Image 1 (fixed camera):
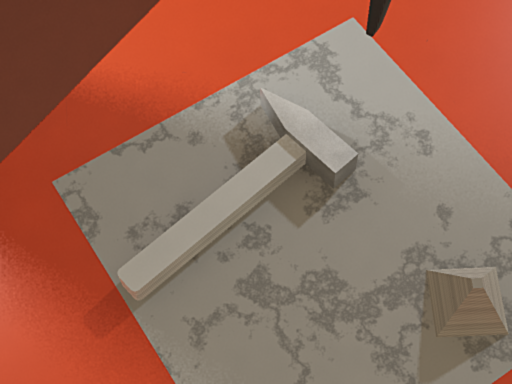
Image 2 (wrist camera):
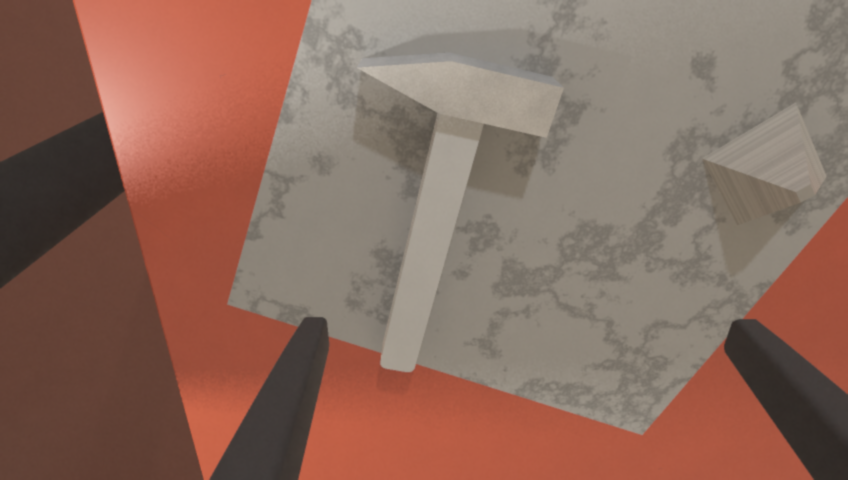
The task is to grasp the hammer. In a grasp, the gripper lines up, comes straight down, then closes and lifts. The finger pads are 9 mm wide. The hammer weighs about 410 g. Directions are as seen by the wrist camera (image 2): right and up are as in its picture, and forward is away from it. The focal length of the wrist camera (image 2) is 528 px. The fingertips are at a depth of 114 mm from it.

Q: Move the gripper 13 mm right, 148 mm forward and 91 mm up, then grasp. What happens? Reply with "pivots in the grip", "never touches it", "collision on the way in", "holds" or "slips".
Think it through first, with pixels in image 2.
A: Open fingertips: (409, 96) and (582, 97)
Their height above the table: 15 mm
Way in: a finger hits the hammer at (406, 93).
Answer: collision on the way in
